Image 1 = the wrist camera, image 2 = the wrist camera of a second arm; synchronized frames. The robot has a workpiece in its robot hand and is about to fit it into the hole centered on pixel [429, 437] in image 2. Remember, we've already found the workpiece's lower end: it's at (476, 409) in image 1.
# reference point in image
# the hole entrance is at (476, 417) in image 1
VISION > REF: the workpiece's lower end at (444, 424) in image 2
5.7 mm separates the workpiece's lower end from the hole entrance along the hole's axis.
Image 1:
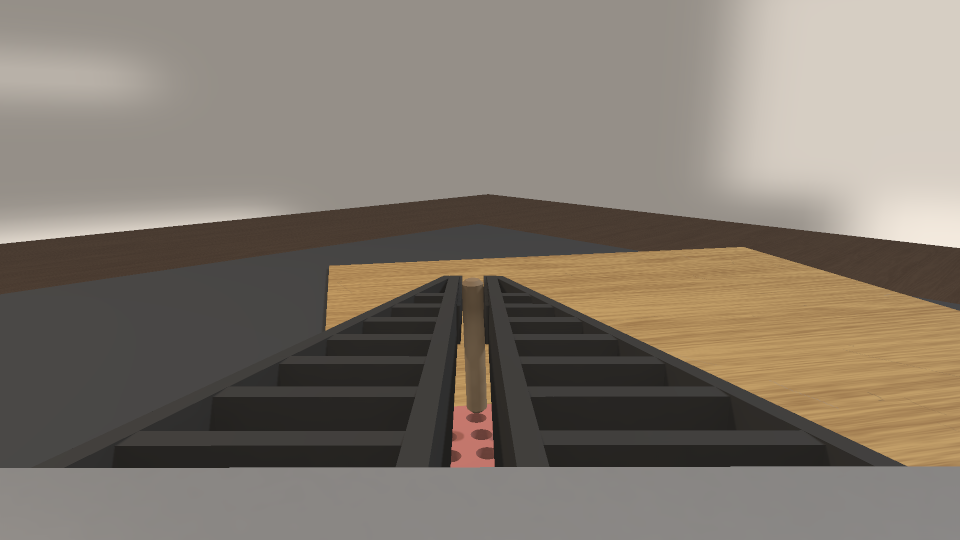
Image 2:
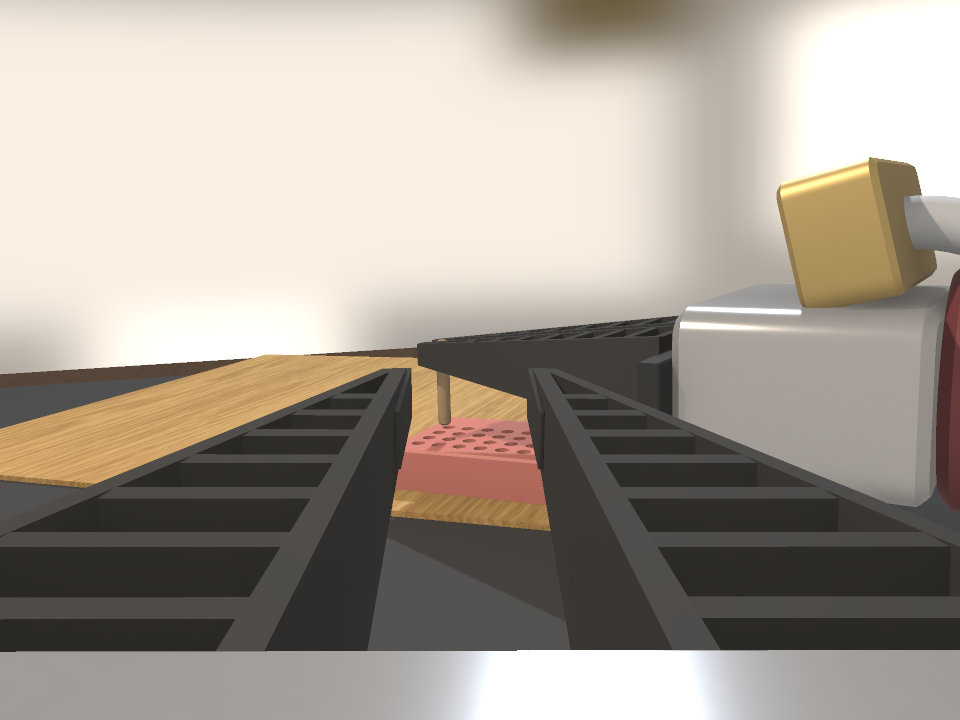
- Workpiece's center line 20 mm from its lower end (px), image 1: (473, 328)
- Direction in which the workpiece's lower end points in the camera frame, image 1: [0.03, 0.96, 0.27]
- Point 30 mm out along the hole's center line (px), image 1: (476, 298)
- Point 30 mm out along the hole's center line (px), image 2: (425, 357)
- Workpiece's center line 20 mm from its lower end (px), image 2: (443, 370)
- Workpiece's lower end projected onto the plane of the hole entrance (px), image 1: (476, 432)
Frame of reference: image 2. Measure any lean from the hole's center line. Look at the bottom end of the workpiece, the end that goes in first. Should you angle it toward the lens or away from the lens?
toward
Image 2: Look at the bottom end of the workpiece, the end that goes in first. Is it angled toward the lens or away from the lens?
away
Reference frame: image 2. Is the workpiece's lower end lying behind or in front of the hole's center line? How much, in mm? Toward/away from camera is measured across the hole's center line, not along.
In front, 4.2 mm
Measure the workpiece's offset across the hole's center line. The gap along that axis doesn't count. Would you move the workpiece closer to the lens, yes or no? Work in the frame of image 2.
No
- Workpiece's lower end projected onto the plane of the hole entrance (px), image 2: (445, 439)
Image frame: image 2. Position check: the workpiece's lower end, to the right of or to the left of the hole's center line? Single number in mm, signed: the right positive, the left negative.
+5.9
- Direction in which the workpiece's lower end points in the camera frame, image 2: [0.02, 0.98, 0.21]
